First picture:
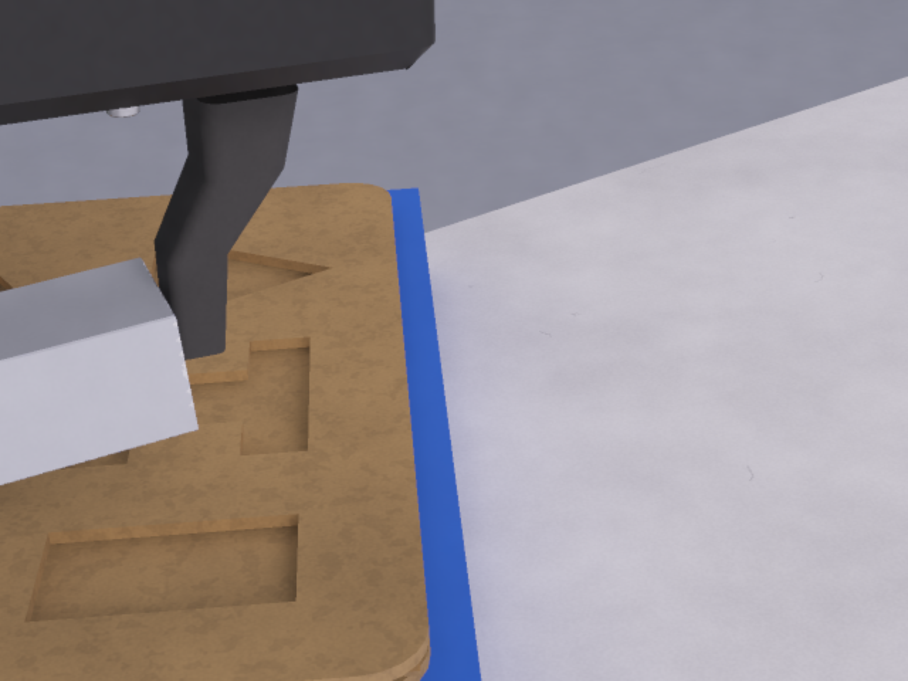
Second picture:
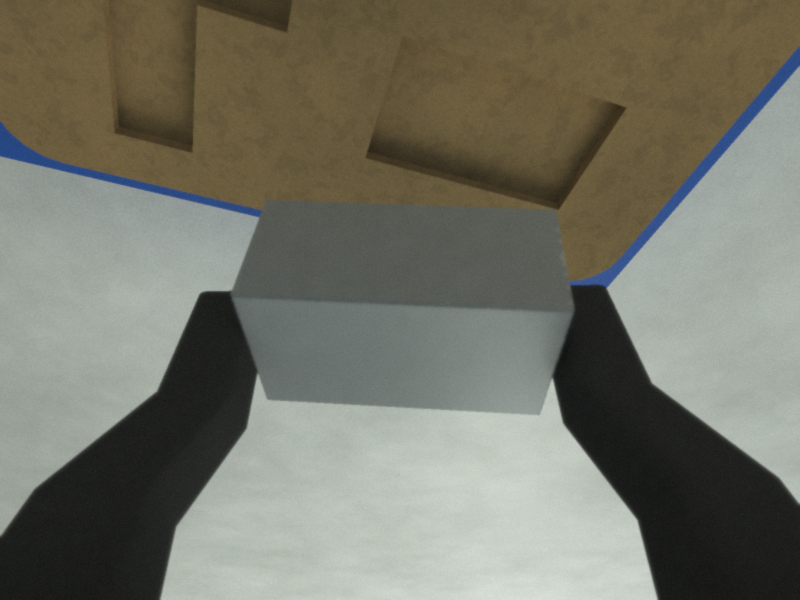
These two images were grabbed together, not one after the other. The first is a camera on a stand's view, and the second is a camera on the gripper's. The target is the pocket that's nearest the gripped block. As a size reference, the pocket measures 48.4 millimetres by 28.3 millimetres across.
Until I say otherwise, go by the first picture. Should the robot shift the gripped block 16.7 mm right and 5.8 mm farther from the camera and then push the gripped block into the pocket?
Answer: Not yet. Swing the gripped block's rear end 3° right, pivoting on its leading end. Turn it 18° clockwise, as seen from its rear end. Then make that move, and push it straight in.
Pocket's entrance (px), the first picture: (167, 565)
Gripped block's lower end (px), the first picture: (47, 432)
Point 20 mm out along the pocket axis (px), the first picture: (153, 474)
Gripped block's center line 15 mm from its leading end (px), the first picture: (28, 356)
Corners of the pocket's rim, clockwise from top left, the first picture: (48, 532), (298, 513), (296, 601), (24, 622)
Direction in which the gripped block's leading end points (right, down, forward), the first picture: [0.10, 0.88, 0.47]
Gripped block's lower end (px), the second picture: (409, 263)
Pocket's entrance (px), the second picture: (490, 133)
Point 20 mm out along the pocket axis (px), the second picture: (499, 191)
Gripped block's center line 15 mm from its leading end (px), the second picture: (403, 327)
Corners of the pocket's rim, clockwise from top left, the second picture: (402, 35), (627, 107), (558, 209), (365, 158)
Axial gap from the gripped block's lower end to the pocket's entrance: 35.5 mm
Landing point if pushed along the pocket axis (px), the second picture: (410, 149)
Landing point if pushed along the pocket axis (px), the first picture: (78, 601)

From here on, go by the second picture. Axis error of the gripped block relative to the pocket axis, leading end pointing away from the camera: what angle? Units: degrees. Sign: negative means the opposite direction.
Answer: 1
